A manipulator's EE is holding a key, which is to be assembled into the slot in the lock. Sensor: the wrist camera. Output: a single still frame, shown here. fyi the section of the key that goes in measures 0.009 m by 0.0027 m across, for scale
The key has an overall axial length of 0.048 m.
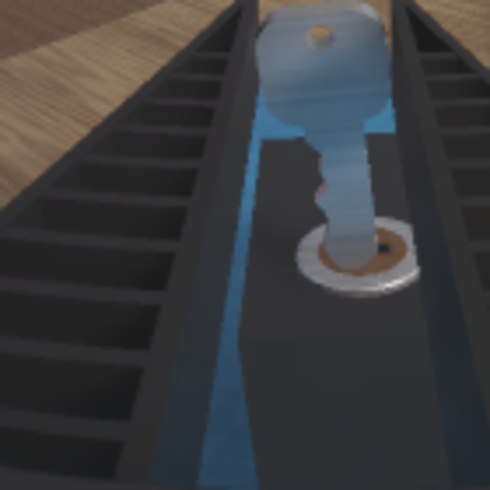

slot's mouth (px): [362, 250]
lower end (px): [351, 264]
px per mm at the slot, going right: 6.0
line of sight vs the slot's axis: 54 degrees
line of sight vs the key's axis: 50 degrees
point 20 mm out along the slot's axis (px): [357, 151]
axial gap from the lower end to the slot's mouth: 2 mm
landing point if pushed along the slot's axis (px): [352, 274]
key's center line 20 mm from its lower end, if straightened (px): [346, 162]
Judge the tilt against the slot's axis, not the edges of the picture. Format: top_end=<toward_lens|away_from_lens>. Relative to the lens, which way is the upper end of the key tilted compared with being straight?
top_end=toward_lens
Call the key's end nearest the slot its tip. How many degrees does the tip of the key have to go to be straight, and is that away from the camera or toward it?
4°, toward the camera
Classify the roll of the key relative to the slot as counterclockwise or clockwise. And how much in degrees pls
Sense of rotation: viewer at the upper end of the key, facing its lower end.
Hard to tell from this view: somewhere between 18 degrees clockwise and 9 degrees counterclockwise. A closer look or another angle would help.
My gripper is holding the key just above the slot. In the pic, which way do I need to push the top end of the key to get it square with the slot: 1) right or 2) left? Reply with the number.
1
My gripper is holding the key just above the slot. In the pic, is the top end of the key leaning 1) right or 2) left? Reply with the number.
2
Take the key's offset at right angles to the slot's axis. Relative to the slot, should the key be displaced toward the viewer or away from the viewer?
Away from the viewer
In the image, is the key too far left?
Yes
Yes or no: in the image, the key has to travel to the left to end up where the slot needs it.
No
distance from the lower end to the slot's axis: 7 mm
